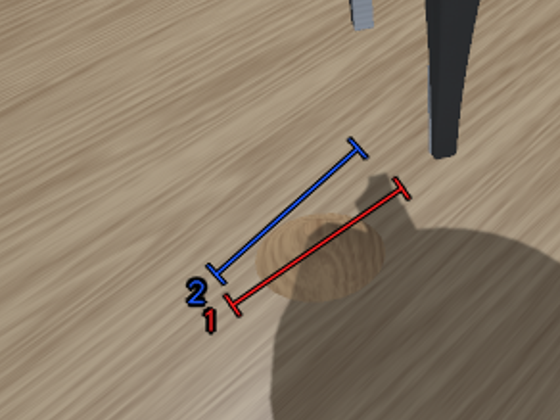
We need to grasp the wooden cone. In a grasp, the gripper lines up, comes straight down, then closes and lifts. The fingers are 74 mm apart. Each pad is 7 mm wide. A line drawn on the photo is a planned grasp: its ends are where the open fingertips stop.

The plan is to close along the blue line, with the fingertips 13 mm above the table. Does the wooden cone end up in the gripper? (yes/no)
no
